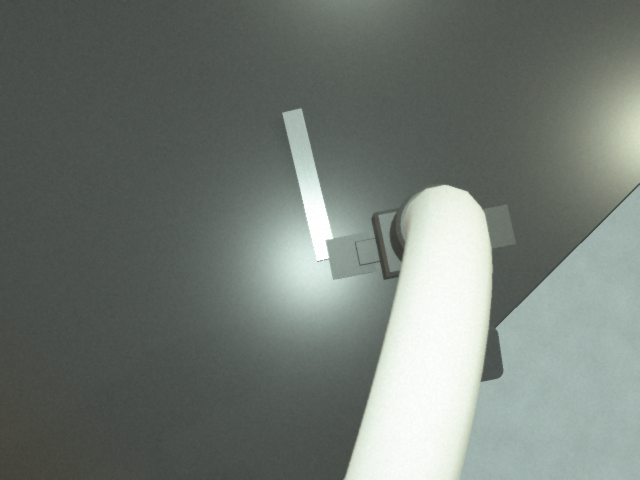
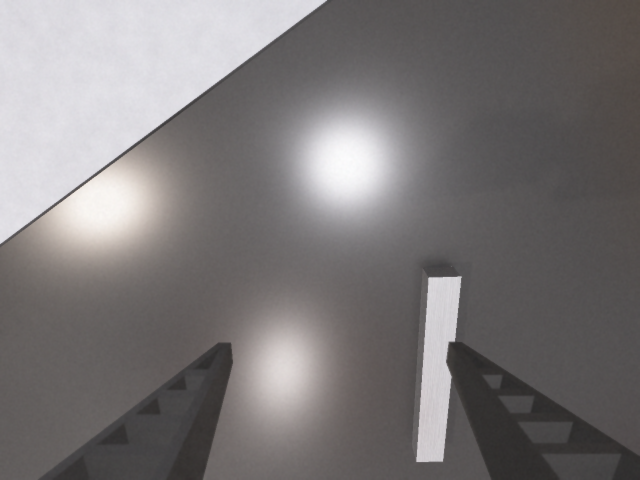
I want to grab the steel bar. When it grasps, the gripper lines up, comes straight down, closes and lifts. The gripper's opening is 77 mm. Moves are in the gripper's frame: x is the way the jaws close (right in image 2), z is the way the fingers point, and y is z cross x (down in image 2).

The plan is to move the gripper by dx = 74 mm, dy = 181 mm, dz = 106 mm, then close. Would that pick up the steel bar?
No.

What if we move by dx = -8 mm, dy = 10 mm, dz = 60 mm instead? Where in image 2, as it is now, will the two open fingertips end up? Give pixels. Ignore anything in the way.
(241, 295) and (392, 295)

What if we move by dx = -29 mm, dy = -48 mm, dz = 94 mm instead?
(207, 172) and (348, 172)

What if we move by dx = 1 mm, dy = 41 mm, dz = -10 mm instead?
(237, 461) and (444, 460)

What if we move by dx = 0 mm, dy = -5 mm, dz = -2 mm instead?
(229, 344) and (450, 343)

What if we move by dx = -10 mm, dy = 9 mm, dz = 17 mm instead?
(219, 345) and (408, 344)

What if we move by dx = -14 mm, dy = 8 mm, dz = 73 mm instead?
(236, 280) and (377, 280)
